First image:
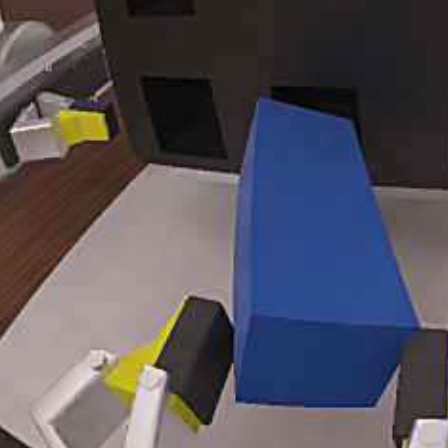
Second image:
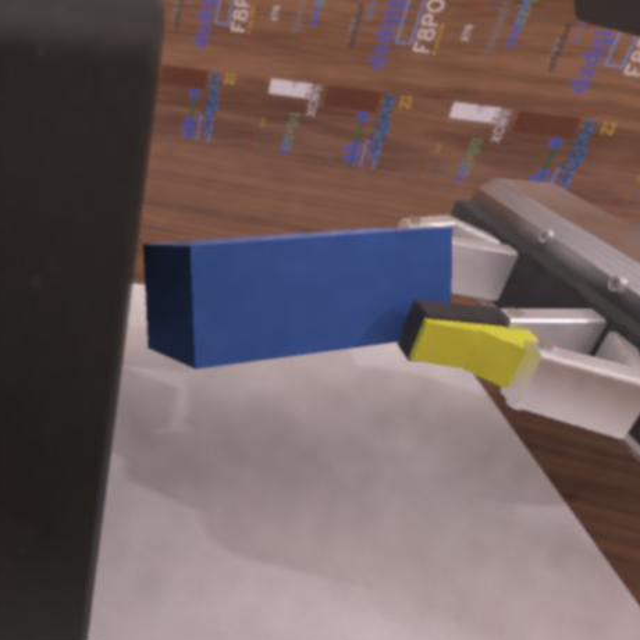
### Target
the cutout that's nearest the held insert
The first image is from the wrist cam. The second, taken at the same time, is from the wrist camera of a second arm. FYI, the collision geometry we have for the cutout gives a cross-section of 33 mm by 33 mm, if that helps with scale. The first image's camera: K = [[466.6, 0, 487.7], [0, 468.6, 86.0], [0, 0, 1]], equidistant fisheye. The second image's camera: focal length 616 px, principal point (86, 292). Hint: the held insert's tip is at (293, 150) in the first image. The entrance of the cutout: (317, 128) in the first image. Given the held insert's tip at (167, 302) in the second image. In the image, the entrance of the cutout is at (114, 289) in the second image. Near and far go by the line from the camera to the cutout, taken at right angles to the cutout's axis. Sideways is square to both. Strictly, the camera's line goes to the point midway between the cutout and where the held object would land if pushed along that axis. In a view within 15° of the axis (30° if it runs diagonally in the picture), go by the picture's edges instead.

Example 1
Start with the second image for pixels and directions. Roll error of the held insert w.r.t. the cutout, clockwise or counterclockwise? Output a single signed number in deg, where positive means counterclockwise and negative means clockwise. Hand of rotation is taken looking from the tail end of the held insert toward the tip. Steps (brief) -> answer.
Across its tip, its midline runs from (164, 244) to (169, 357)
Matched to the cutout, that would run from (174, 250) to (160, 349)
So it's rolled about 24° clockwise
Answer: -24
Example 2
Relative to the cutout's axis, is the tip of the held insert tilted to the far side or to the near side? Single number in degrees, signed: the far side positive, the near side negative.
-18
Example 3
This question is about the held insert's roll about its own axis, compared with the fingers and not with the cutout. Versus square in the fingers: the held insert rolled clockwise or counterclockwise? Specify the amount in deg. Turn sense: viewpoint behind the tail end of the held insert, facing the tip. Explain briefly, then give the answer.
Across its tip, its midline runs from (164, 244) to (169, 357)
Square in the fingers, that would run from (174, 250) to (160, 349)
So it's rolled about 23° clockwise
Answer: clockwise, 23 degrees
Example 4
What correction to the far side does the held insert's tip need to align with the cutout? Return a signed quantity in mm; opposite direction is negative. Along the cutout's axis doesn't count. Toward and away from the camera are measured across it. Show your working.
The second image: tip at (167, 302), cutout at (114, 289)
The first image: tip at (293, 150), cutout at (317, 128)
Let g be the gap along the axis, d the offset away from the second image's camera, and s the offset downward in the second image
s ≈ 2.0 mm
In the second image it looks 15.1 mm out along the axis: 1.0 g - 0.02 d = 15.1
In the first image it looks -3.4 mm across the axis (right is positive): 1.0 d + 0.06 s = -3.4
Solving: g = 15.0 mm, d = -3.5 mm
Answer: +3.5
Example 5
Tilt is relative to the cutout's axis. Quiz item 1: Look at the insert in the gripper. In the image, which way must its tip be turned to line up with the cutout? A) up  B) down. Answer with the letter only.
A
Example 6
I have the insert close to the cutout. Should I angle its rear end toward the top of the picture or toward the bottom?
Bottom
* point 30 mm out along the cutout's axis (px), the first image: (290, 177)
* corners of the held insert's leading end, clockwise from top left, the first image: (259, 96), (352, 120), (325, 196), (239, 178)
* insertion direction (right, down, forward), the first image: [-0.03, -0.43, 0.90]
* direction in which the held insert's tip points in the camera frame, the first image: [-0.38, -0.41, 0.83]
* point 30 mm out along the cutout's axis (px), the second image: (218, 300)
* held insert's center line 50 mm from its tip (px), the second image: (316, 287)
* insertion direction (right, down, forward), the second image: [-0.99, -0.10, 0.03]
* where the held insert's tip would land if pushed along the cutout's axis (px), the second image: (114, 296)
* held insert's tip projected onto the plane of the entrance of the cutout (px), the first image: (306, 127)
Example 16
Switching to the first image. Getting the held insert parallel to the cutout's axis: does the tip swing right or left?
right
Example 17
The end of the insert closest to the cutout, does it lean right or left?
It leans left.
